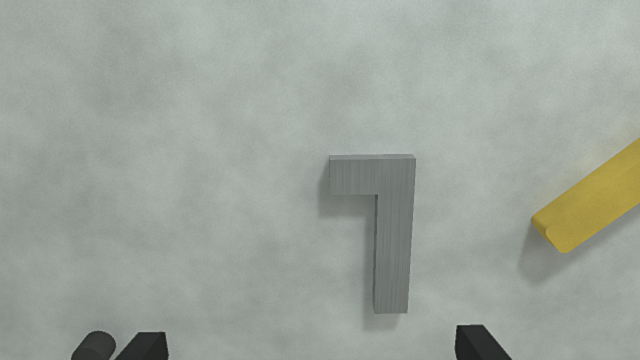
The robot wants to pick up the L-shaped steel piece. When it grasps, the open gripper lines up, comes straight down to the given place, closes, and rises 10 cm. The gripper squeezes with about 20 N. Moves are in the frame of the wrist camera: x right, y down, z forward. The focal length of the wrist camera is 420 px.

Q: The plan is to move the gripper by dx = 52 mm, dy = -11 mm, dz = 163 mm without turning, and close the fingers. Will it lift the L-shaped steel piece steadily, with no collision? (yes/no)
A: yes

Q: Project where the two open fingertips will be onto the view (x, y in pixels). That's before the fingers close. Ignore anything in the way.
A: (336, 229) and (454, 226)

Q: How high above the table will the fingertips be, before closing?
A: 8 mm

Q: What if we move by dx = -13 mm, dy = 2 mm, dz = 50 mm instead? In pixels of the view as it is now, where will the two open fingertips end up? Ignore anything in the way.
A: (180, 298) and (379, 293)

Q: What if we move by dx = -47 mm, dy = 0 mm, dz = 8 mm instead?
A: (10, 333) and (280, 327)

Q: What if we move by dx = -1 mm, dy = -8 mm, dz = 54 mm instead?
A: (214, 269) and (408, 265)

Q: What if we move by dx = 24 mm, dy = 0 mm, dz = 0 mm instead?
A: (258, 343) and (546, 337)

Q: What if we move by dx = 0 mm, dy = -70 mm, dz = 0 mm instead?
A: (167, 82) and (455, 75)
